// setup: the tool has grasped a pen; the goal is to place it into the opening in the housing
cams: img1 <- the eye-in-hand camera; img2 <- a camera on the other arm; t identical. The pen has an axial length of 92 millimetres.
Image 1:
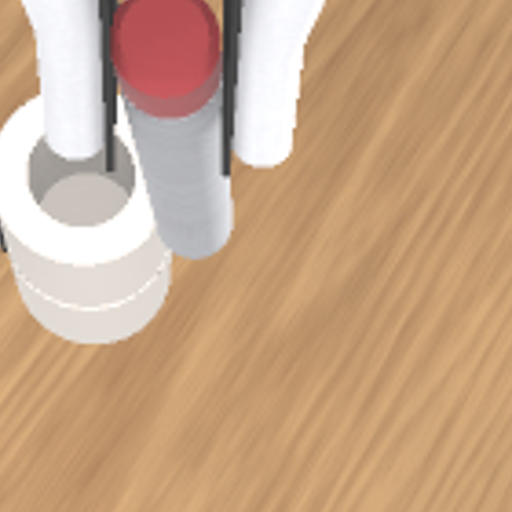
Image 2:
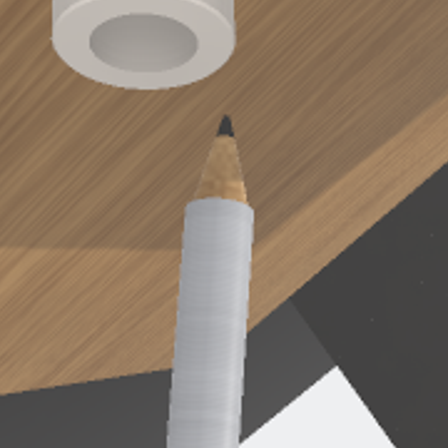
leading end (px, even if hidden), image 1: [197, 242]
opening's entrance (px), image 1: [81, 174]
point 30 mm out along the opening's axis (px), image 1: [70, 92]
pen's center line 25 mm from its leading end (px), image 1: [191, 202]
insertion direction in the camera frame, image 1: [-0.10, 0.05, 0.99]
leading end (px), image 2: [226, 116]
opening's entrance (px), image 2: [143, 44]
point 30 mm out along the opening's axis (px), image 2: [142, 250]
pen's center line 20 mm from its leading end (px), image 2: [217, 247]
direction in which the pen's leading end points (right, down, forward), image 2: [0.06, -0.96, 0.26]
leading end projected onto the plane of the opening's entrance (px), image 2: [226, 98]
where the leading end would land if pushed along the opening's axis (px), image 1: [197, 248]
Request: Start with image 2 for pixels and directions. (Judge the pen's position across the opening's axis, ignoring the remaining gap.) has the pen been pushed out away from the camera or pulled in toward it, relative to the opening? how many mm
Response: pushed out away from the camera, 14 mm
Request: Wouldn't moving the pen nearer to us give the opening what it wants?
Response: Yes
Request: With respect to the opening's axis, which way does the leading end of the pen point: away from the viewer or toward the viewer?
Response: toward
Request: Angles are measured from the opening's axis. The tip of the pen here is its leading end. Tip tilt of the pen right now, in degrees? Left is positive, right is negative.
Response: -5°
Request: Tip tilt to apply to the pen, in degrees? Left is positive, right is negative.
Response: +5°
